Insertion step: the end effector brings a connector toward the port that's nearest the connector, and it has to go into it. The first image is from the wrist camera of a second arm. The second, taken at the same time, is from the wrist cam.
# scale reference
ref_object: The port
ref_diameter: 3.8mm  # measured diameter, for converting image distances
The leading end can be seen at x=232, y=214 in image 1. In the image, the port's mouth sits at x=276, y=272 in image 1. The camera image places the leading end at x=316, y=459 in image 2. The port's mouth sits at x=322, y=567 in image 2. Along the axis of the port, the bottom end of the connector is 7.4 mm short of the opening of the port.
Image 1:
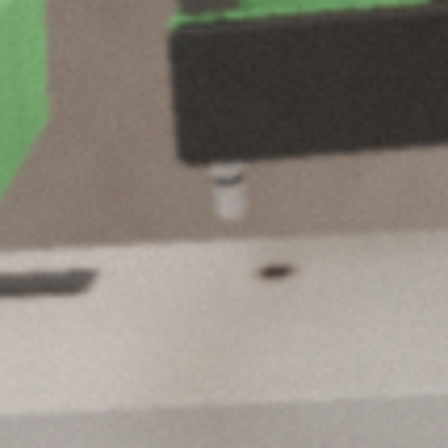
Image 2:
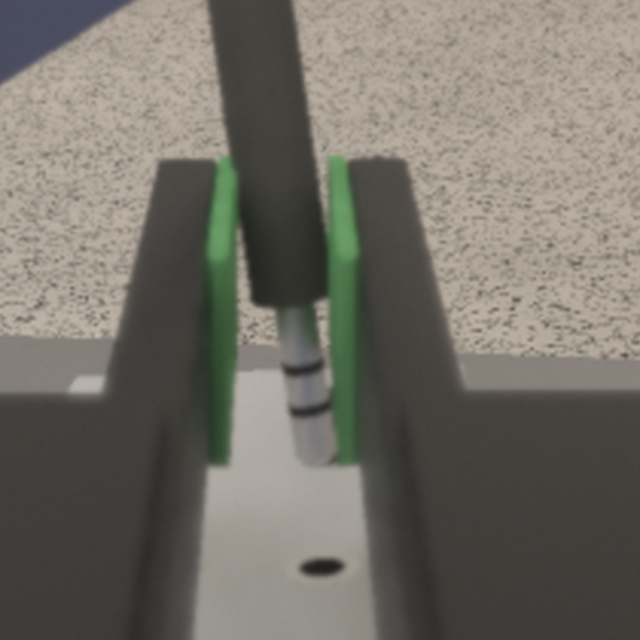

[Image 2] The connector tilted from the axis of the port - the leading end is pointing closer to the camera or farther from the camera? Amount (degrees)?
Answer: 1° closer
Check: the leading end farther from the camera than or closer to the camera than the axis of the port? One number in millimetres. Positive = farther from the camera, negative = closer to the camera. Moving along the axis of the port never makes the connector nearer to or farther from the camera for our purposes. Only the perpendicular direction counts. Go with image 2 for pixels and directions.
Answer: 4.5
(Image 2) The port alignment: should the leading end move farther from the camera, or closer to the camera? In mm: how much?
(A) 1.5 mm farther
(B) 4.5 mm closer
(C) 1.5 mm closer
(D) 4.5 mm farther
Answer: B
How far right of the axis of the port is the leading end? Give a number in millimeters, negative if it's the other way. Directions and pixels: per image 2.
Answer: 0.2
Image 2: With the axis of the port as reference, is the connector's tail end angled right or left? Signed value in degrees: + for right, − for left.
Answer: -4
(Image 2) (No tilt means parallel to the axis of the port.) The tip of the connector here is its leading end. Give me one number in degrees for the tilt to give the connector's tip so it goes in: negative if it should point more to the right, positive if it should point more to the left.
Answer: +4°
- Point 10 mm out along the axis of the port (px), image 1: x=268, y=189
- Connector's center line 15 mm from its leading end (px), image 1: x=218, y=91
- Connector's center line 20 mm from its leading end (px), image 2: x=282, y=224
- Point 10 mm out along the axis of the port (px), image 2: x=313, y=449
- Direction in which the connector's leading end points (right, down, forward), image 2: [0.14, 0.98, 0.11]
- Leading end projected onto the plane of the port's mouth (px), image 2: x=323, y=544
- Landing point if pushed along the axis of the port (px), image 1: x=237, y=275
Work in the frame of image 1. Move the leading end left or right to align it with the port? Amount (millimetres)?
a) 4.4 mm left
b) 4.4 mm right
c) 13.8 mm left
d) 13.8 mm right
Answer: b
